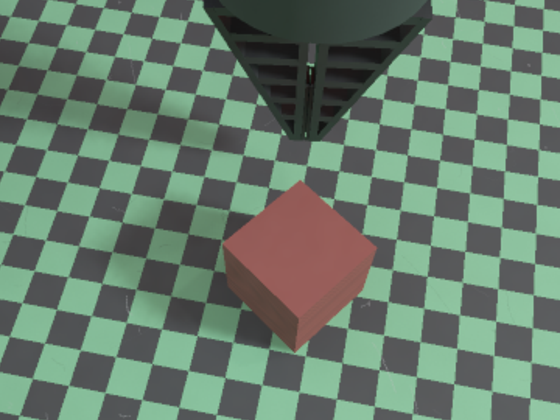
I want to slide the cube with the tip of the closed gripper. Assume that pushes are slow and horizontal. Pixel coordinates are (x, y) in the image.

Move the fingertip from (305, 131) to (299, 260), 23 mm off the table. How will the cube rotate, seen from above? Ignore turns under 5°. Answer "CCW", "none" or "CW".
none
